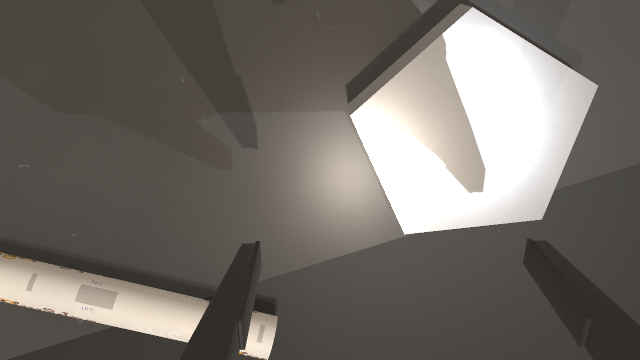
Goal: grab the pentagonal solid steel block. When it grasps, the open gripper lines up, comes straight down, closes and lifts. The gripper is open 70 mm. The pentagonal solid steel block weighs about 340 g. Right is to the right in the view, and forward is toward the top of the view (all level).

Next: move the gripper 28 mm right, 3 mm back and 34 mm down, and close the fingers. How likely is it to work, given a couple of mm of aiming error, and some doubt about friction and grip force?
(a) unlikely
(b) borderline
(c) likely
c

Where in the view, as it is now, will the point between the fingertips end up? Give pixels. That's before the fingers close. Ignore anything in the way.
(463, 204)

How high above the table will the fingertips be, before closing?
7 mm
